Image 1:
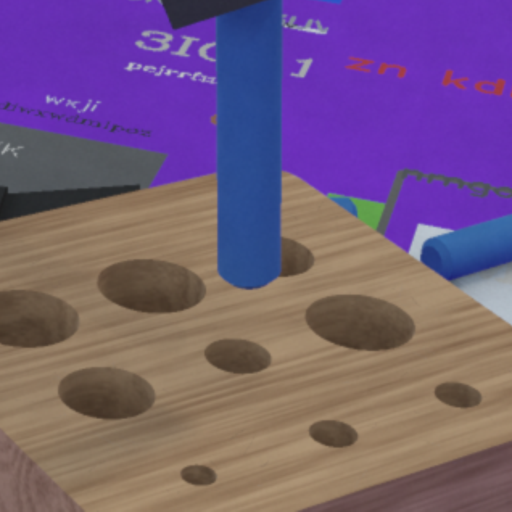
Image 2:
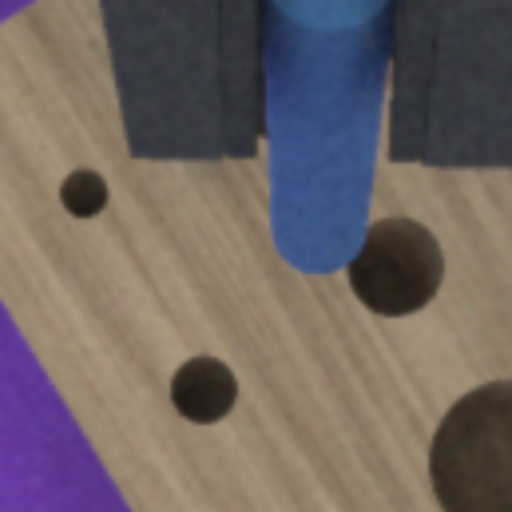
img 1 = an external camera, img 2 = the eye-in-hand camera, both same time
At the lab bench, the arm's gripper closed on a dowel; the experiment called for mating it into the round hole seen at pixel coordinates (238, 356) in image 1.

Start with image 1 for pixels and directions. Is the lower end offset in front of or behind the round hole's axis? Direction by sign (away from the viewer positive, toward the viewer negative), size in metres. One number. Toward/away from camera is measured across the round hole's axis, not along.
-0.0095
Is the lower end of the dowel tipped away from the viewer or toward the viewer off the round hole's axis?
Away
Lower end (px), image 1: (249, 277)
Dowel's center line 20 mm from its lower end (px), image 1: (249, 158)
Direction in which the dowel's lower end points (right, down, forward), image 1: [0.01, 0.90, 0.44]
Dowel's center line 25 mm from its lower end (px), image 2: (322, 150)
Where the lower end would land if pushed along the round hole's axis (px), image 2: (307, 259)
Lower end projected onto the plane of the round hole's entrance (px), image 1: (236, 388)
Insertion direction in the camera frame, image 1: [-0.09, 0.92, 0.39]
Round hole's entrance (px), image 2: (395, 267)
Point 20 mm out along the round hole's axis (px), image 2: (416, 237)
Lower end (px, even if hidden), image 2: (318, 230)
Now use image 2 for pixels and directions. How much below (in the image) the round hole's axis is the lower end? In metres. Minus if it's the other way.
-0.0008
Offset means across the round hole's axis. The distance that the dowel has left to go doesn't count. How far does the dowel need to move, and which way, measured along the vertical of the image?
0.8 mm toward the bottom
